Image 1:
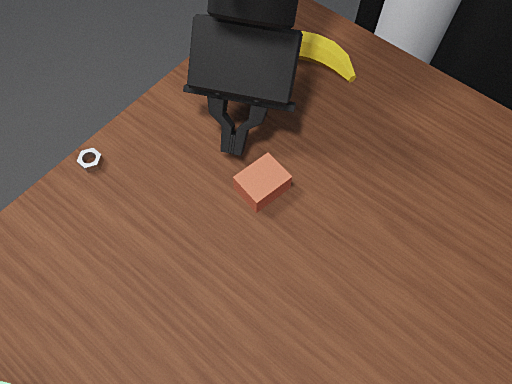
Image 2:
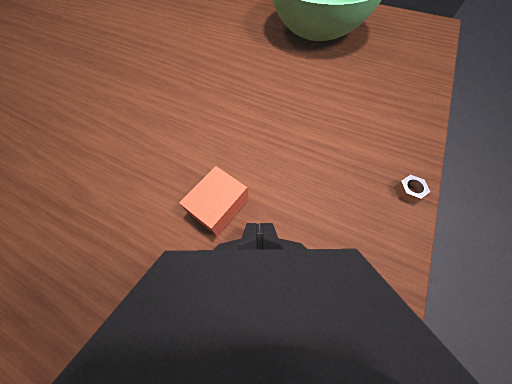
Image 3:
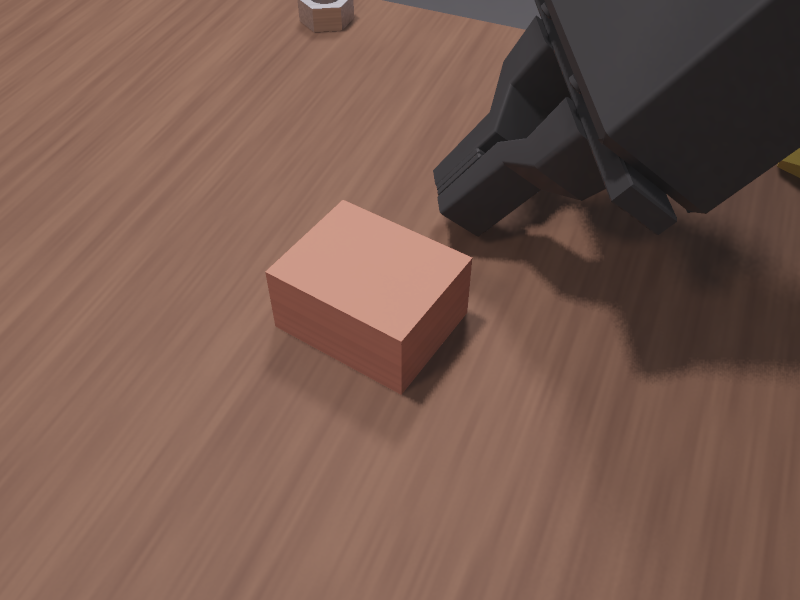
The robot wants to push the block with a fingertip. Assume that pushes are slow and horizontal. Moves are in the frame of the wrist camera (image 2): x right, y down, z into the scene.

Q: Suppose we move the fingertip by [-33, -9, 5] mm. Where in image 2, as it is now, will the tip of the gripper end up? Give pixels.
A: [216, 220]

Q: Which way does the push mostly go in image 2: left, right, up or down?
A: left

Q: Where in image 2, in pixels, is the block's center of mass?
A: [216, 200]

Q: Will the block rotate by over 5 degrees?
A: Yes.

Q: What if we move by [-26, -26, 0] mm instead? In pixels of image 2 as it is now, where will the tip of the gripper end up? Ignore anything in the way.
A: [224, 197]

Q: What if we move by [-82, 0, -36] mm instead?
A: [116, 245]

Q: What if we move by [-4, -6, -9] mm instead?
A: [254, 227]
